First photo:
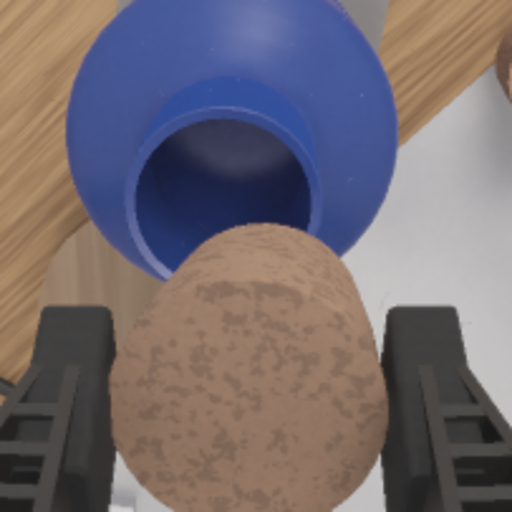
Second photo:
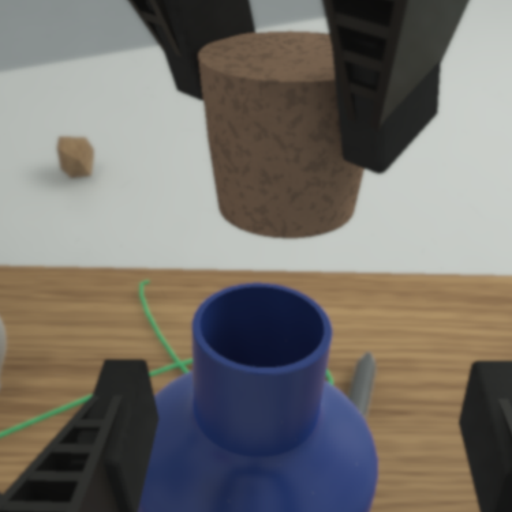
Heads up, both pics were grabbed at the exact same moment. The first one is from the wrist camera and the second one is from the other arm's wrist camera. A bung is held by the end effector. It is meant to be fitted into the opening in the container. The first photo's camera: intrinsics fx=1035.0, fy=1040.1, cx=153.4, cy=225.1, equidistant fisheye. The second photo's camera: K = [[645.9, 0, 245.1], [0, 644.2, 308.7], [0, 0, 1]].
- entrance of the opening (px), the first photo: (222, 205)
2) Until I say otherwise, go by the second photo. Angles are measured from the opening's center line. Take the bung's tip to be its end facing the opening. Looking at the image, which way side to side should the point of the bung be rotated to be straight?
Left
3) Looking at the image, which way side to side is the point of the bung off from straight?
Right
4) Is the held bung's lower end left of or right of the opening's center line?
right
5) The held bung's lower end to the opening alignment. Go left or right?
left
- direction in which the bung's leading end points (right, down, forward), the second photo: [0.00, 0.81, 0.59]
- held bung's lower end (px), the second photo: (286, 204)
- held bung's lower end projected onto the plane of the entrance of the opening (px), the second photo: (273, 346)
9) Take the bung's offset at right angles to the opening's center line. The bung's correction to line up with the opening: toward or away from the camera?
Away
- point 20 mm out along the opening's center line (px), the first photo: (218, 242)
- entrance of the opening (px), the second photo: (262, 324)
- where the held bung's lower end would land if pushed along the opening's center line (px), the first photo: (264, 229)
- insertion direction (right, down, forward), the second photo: [-0.04, 0.77, 0.64]
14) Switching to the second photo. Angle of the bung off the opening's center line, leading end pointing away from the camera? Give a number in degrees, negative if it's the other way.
-3
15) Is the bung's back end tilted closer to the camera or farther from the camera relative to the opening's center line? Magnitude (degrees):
farther, 3°
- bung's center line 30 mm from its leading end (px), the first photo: (246, 413)
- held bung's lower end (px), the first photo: (264, 317)
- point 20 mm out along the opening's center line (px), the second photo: (266, 260)
